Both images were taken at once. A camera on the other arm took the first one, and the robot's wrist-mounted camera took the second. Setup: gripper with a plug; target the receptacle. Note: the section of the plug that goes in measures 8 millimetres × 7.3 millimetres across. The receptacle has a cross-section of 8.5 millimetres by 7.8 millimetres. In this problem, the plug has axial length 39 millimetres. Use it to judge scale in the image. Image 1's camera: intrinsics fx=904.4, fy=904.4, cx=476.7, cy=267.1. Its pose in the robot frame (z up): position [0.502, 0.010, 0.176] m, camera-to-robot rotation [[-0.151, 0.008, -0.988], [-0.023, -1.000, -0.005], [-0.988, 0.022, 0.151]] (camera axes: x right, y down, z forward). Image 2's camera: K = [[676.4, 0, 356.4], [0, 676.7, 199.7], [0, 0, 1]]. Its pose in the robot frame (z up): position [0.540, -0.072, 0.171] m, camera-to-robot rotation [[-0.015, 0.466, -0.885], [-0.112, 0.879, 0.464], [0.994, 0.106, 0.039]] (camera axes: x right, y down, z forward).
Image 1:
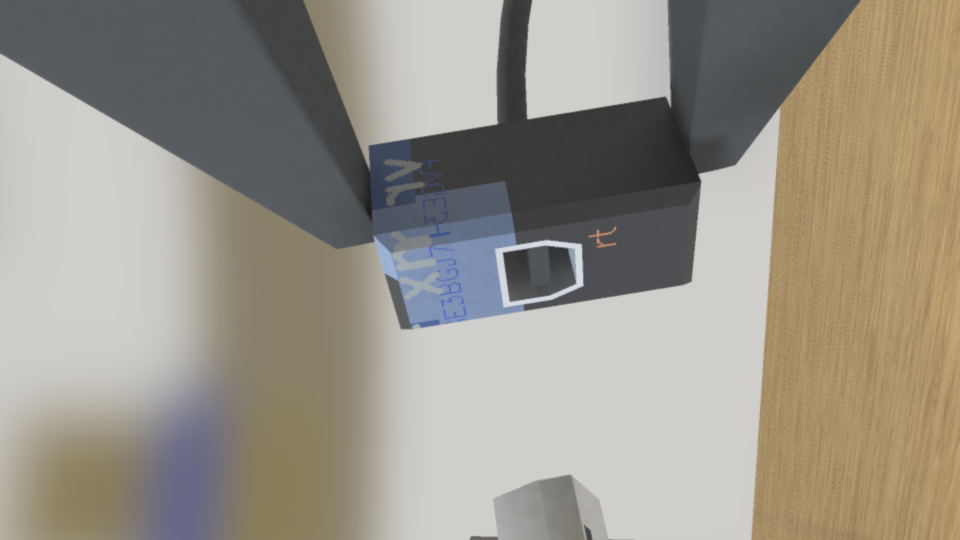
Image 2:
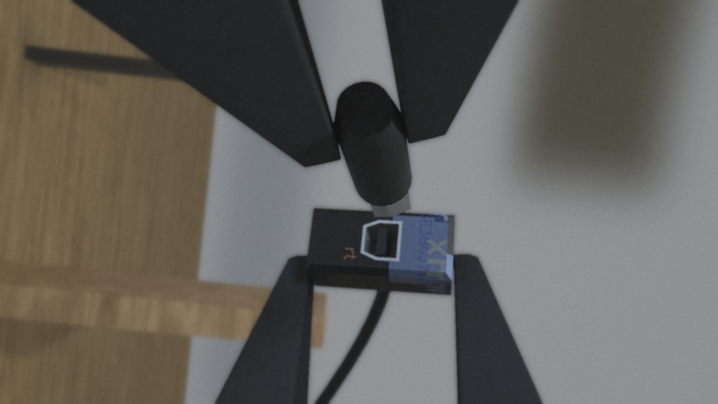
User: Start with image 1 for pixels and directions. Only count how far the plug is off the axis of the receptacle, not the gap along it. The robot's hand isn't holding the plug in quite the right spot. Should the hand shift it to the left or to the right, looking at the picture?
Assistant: It should shift it to the right.

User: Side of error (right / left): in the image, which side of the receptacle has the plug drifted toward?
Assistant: Left

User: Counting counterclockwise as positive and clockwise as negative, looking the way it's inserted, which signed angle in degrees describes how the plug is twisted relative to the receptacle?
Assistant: 25°

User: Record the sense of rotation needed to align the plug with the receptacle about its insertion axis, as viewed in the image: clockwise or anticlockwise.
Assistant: clockwise
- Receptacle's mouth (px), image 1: [540, 272]
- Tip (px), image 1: [549, 499]
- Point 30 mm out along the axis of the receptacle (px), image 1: [596, 525]
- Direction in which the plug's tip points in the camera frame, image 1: [-0.11, -0.71, 0.69]
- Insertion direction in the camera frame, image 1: [-0.11, -0.74, 0.67]
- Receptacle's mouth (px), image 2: [381, 240]
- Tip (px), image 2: [387, 198]
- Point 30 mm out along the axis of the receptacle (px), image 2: [367, 192]
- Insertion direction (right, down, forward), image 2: [0.12, 0.37, 0.92]
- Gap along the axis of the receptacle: 2.69 cm
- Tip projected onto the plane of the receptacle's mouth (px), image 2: [396, 240]
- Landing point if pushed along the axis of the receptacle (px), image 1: [508, 278]

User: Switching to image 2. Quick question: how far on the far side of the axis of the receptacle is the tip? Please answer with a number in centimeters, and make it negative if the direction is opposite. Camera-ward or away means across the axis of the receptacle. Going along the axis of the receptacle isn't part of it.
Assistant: -0.10
